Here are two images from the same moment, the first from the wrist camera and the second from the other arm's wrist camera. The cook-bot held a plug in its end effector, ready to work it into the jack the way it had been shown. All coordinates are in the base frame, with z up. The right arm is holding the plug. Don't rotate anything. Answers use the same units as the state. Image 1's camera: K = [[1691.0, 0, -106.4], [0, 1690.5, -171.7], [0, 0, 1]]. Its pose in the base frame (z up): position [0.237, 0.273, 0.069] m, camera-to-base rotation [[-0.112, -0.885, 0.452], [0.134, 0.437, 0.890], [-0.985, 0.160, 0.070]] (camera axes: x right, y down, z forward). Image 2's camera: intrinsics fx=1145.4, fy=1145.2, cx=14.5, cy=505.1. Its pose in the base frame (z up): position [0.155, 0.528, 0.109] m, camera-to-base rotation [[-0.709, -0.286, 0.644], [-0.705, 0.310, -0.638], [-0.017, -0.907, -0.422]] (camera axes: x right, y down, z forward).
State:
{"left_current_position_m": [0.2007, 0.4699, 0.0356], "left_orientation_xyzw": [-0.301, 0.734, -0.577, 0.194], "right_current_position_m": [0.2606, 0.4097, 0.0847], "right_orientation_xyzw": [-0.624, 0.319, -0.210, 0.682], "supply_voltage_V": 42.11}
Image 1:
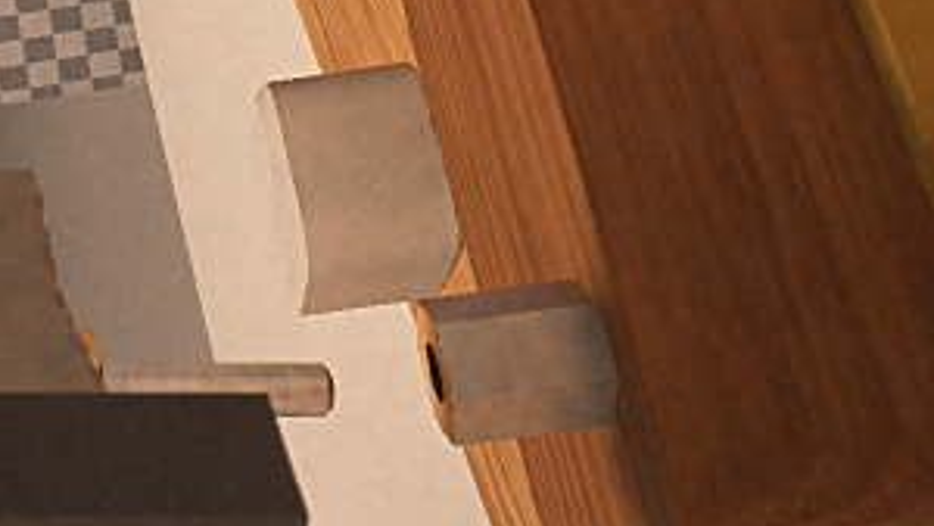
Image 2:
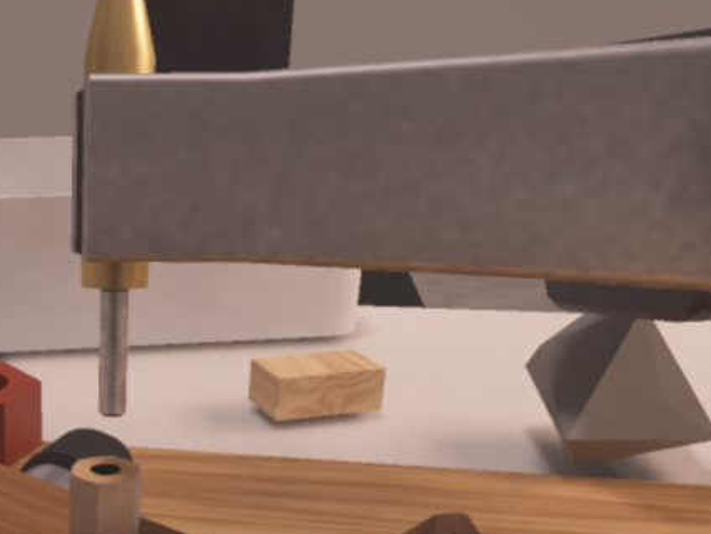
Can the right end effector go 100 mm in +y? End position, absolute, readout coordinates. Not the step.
[0.2606, 0.5097, 0.0847]

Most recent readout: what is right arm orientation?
[-0.624, 0.319, -0.210, 0.682]

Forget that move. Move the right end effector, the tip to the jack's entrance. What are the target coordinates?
[0.2609, 0.4105, 0.0766]
